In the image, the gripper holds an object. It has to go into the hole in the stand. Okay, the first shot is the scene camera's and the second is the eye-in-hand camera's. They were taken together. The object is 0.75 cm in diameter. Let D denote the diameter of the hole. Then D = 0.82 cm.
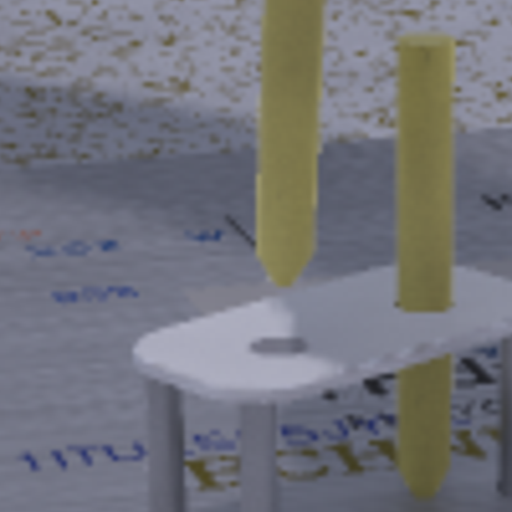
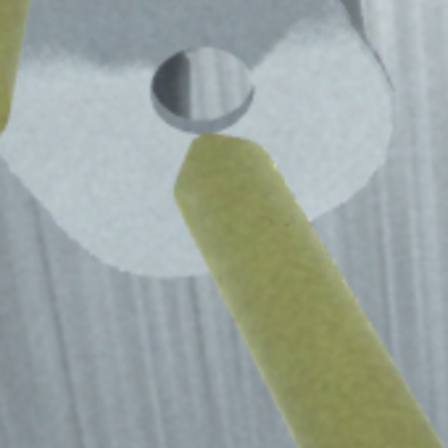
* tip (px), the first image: [283, 280]
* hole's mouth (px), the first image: [279, 346]
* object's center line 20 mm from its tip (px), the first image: [288, 142]
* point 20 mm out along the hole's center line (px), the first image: [277, 193]
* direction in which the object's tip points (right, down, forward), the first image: [-0.06, 0.69, 0.73]
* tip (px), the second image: [206, 148]
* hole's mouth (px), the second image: [202, 91]
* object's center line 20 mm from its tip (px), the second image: [295, 311]
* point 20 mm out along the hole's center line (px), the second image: [200, 248]
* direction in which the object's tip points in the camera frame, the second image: [-0.44, -0.41, 0.80]
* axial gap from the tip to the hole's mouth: 8.8 mm
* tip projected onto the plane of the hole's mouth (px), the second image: [206, 85]
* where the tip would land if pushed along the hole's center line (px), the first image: [284, 347]
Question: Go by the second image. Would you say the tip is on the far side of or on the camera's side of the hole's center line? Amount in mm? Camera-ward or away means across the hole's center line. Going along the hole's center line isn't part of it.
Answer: 0.5 mm to the camera's side
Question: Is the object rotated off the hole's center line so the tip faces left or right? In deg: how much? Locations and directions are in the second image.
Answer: 17° left
